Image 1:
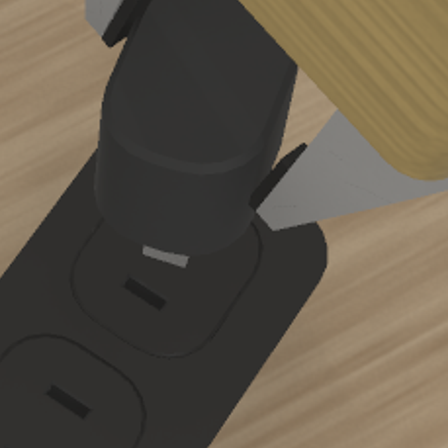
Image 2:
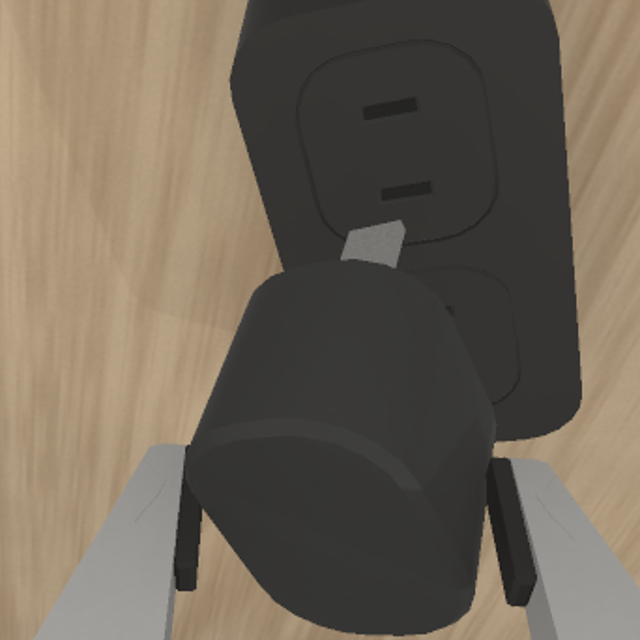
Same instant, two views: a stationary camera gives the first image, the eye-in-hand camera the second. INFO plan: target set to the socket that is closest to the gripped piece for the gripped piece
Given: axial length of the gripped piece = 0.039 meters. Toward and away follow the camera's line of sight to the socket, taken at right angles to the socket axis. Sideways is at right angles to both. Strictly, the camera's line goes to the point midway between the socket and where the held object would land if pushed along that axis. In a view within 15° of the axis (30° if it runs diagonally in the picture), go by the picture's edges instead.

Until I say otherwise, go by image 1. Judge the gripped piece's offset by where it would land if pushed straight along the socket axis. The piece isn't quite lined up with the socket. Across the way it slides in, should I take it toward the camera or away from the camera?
away
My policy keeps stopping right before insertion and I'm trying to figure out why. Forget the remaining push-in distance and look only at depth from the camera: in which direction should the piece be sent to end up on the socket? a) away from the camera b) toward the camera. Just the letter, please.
a
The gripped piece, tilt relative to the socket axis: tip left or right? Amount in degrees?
right, 10 degrees
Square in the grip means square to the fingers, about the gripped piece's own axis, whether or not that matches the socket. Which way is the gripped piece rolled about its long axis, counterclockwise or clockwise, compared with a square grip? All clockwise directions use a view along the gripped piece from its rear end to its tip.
counterclockwise
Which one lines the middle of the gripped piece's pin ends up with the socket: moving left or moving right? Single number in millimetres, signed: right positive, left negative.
1.2
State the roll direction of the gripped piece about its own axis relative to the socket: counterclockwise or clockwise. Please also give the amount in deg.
counterclockwise, 12 degrees
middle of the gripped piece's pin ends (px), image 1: (179, 223)
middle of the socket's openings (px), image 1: (166, 262)
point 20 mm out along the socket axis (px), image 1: (198, 205)
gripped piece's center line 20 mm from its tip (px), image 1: (191, 147)
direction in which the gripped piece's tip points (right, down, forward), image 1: [0.11, 0.50, 0.86]
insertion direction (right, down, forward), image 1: [-0.03, 0.40, 0.91]
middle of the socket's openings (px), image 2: (397, 153)
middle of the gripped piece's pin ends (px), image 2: (397, 270)
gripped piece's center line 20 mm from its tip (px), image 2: (365, 394)
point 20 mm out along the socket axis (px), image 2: (400, 247)
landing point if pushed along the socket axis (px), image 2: (395, 178)
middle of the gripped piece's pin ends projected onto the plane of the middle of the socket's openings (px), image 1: (149, 277)
